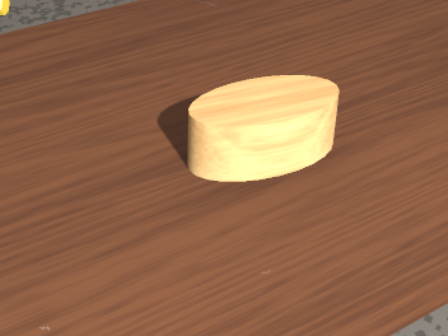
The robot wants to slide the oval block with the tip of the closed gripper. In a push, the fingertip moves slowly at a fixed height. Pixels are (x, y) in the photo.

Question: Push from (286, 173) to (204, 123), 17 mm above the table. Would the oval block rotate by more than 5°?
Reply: Yes.
